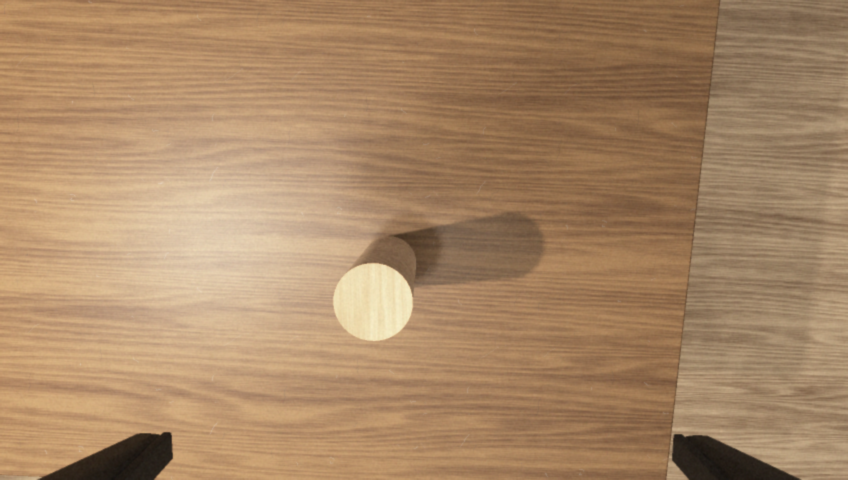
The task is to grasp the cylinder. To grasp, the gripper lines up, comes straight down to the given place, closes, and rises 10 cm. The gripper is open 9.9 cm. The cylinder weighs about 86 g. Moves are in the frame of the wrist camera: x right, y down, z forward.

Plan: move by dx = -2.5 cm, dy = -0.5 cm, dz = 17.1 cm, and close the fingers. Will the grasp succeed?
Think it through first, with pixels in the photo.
Open fingertips: (283, 306) and (468, 307)
Their height above the table: 10.0 cm
Way in: clear.
The fingers overlap it by 1.9 cm from their tips.
Width at the pads: 3.7 cm
Once gripped, the pads press on it about 15° from head-on.
Weight: about 86 g
Center of mass: (382, 279), 0.7 cm horizontally from the middle of where it's gripped
The pads can hold that.
Answer: Yes

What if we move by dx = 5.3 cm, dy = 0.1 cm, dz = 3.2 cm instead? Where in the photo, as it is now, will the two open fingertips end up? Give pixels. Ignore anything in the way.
(436, 397) and (815, 399)

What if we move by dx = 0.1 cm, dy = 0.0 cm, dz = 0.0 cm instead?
(176, 444) and (675, 446)

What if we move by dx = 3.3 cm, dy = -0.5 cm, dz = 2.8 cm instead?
(359, 378) and (749, 380)
